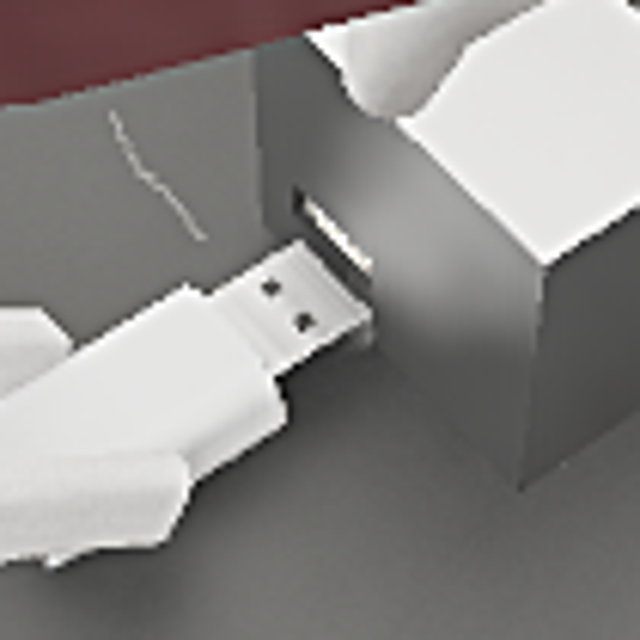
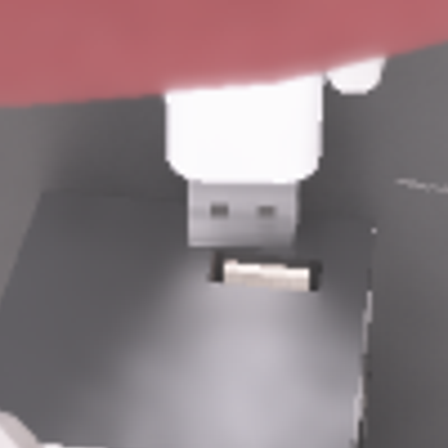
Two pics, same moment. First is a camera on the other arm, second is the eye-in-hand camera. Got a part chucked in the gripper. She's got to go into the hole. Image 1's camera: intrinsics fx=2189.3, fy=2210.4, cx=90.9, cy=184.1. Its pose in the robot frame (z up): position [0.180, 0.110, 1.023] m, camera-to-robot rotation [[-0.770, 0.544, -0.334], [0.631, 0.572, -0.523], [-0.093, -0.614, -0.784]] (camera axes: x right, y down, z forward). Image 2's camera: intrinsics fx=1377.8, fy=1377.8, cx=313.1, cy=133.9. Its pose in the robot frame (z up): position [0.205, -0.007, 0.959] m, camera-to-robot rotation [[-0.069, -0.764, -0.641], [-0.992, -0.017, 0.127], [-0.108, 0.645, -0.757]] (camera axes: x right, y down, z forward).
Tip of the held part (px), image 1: x=337, y=289
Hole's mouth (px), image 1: x=330, y=237
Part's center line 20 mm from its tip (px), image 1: x=166, y=396
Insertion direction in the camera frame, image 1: [0.83, -0.49, 0.28]
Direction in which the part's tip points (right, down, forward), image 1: [0.83, -0.49, 0.26]
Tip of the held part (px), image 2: x=242, y=234
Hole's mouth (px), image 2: x=265, y=271
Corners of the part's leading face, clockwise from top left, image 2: x=191, y=219, x=295, y=222, x=295, y=250, x=188, y=247
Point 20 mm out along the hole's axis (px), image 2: x=265, y=135
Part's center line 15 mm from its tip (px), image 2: x=244, y=132
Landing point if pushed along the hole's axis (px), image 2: x=243, y=244
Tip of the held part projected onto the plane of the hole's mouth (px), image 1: x=351, y=281
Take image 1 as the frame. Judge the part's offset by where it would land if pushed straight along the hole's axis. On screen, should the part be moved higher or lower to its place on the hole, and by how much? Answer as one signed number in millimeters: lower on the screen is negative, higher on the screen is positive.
+4.6 mm
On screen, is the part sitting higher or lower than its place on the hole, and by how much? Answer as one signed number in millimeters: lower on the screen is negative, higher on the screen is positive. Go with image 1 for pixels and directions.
-4.6 mm
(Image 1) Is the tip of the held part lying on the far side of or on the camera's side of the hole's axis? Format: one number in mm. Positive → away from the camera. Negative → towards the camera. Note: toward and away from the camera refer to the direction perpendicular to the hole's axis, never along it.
+1.7
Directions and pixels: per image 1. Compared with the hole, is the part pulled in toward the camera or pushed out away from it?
Pushed out
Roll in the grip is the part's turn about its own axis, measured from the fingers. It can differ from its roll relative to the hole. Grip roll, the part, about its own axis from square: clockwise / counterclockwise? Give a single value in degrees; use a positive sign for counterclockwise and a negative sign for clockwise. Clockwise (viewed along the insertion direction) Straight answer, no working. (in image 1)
0
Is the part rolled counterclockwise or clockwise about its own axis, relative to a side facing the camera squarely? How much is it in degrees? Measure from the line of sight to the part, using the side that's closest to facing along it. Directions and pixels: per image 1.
36° counterclockwise
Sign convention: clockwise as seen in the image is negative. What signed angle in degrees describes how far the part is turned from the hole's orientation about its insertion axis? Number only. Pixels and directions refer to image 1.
7
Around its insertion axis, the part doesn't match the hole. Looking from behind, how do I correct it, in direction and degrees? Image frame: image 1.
Clockwise by 7°
